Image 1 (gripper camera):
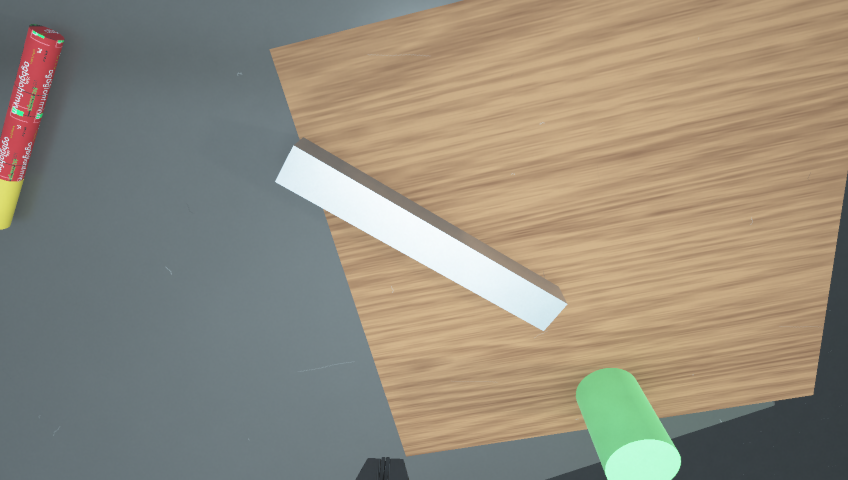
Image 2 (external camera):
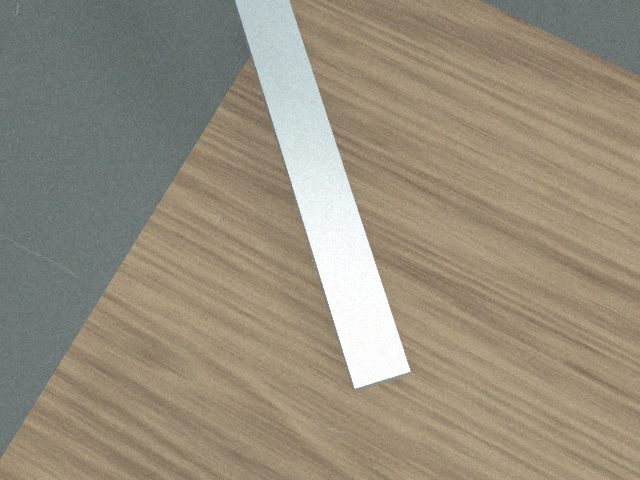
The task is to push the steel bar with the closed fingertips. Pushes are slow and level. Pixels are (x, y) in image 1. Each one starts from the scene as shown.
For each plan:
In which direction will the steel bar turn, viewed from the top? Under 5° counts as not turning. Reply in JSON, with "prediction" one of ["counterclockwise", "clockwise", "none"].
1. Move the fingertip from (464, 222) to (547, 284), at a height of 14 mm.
{"prediction": "none"}
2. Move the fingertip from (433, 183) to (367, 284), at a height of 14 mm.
{"prediction": "counterclockwise"}
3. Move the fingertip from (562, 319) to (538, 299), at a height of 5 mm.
{"prediction": "none"}
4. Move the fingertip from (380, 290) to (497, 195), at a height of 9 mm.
{"prediction": "counterclockwise"}
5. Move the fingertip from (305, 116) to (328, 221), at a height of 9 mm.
{"prediction": "counterclockwise"}
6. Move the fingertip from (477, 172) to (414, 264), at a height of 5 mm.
{"prediction": "clockwise"}
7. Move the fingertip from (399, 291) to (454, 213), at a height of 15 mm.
{"prediction": "counterclockwise"}
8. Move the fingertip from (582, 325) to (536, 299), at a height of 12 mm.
{"prediction": "none"}
